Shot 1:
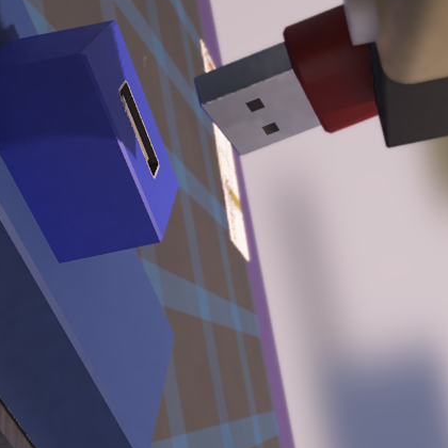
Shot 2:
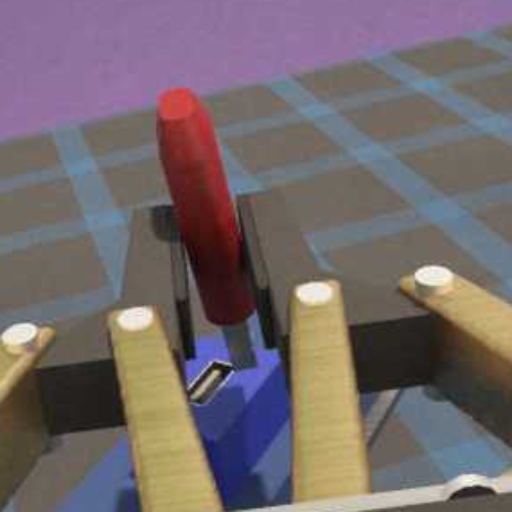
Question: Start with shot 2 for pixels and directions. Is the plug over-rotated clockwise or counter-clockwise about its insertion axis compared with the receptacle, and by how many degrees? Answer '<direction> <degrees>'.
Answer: counter-clockwise 35
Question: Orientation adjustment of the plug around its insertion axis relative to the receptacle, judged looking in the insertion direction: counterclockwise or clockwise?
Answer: clockwise
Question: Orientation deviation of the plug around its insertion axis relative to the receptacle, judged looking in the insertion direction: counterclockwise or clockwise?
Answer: counterclockwise
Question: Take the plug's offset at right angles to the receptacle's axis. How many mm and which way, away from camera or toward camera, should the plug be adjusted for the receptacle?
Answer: 8 mm away from the camera.
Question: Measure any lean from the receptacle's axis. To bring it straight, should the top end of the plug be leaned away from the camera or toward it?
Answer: Lean it 8 degrees away from the camera.
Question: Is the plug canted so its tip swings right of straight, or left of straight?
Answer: Right
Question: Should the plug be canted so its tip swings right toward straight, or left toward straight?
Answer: Left
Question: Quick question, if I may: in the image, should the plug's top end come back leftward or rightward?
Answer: It should come back 5° rightward.
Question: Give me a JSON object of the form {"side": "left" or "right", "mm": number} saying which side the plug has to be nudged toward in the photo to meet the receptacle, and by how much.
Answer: {"side": "left", "mm": 7}
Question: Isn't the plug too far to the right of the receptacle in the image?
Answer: Yes
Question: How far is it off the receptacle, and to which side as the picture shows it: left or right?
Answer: 7 mm to the right
